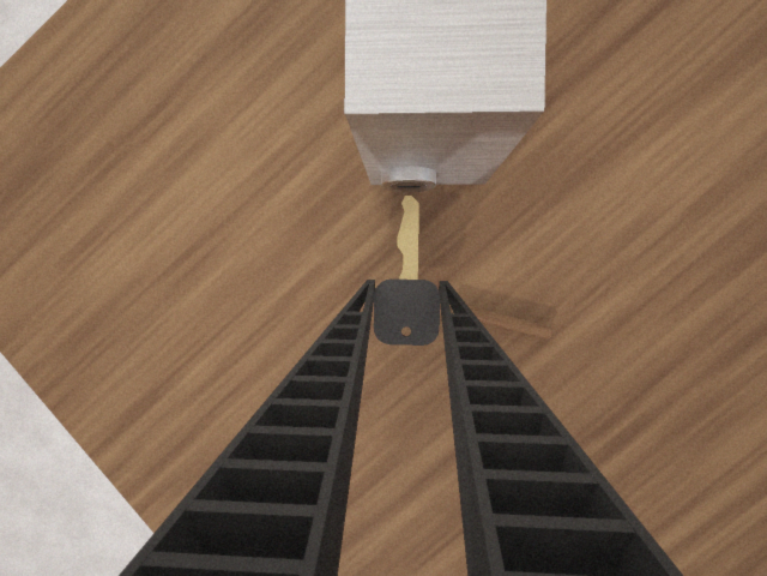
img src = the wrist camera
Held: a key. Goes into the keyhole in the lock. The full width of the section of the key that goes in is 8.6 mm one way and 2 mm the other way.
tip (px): (408, 196)
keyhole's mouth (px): (408, 186)
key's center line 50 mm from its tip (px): (406, 320)
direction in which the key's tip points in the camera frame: [0.01, -1.00, -0.02]
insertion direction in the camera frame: [0.01, -1.00, -0.02]
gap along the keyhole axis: 3.8 mm
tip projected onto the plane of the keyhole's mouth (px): (408, 186)
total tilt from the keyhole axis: 0 degrees
